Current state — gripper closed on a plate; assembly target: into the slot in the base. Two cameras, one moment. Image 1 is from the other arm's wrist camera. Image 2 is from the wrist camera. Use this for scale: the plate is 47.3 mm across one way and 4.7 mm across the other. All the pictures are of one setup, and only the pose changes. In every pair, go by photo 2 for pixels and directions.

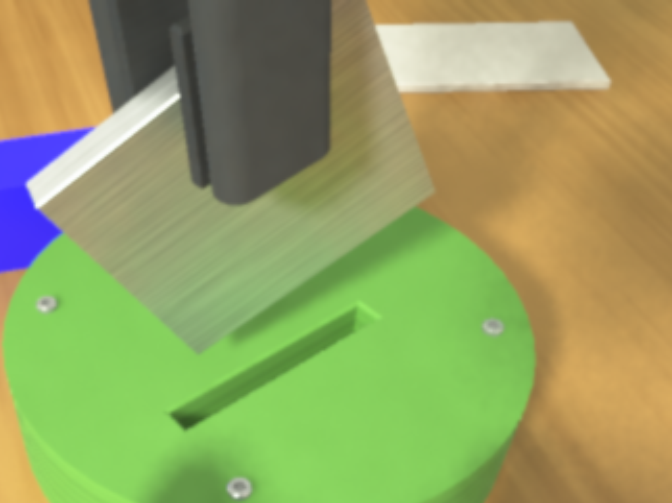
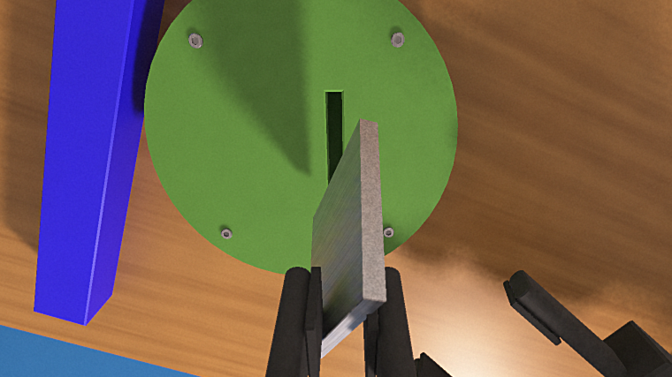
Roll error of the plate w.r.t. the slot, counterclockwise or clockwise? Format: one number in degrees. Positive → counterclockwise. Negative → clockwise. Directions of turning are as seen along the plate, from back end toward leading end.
-18

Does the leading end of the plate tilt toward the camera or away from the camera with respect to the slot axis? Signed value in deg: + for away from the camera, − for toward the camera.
-33

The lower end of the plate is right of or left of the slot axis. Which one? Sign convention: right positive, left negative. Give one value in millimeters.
1.8
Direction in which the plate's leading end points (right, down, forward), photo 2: [0.00, -0.87, 0.49]
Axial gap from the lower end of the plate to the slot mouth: 21.3 mm

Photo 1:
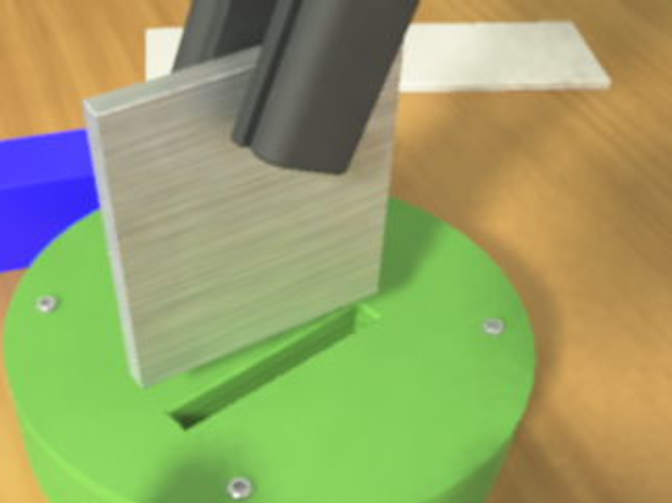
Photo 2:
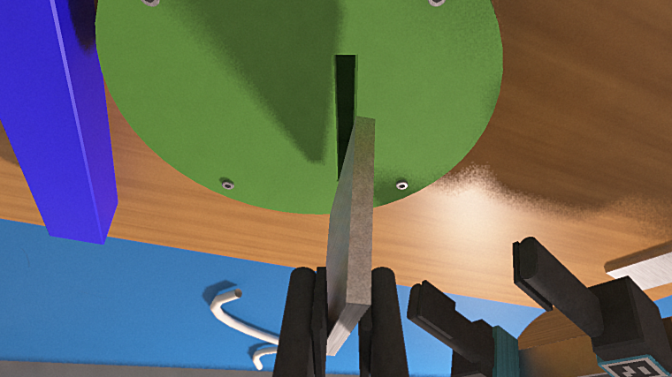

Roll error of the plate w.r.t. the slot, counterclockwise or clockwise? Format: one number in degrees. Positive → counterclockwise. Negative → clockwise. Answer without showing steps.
-10

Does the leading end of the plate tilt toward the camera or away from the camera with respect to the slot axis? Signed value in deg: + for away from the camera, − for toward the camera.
-2

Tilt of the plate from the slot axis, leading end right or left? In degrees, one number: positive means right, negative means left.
3

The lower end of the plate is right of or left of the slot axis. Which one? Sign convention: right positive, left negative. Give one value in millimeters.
1.0
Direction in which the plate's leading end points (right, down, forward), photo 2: [0.05, -0.89, 0.46]
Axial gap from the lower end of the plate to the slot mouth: 11.5 mm
